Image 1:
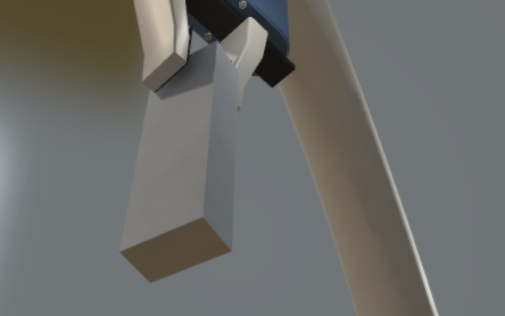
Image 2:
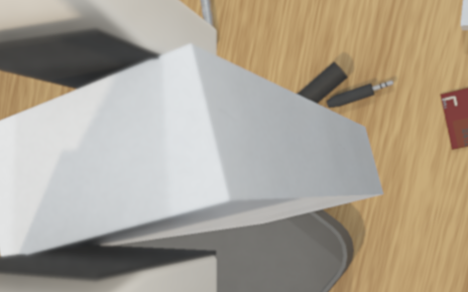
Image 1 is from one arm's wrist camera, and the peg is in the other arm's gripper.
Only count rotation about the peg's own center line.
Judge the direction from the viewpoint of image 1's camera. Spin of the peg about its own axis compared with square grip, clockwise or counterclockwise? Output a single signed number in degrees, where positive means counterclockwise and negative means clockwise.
-14

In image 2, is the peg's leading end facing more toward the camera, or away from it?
away

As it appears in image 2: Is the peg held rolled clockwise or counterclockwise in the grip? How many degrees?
14 deg counterclockwise

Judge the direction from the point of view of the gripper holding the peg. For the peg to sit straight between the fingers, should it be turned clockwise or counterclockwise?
clockwise
